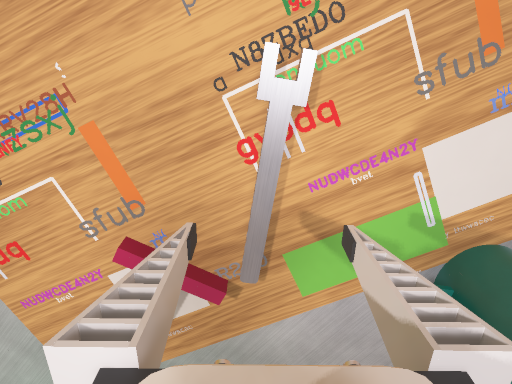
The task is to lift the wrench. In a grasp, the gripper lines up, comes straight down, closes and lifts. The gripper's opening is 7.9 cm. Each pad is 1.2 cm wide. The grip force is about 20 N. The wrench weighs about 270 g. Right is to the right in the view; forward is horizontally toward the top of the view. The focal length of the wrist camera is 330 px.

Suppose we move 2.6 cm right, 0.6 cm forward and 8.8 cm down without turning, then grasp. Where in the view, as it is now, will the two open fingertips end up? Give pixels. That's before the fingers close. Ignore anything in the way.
(247, 170) and (347, 171)

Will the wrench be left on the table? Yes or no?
No

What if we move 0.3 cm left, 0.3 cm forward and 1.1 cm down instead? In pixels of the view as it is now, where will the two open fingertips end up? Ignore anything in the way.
(195, 218) and (333, 220)

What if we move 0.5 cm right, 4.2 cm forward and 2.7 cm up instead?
(191, 176) and (380, 179)

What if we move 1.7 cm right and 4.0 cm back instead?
(230, 291) and (364, 293)
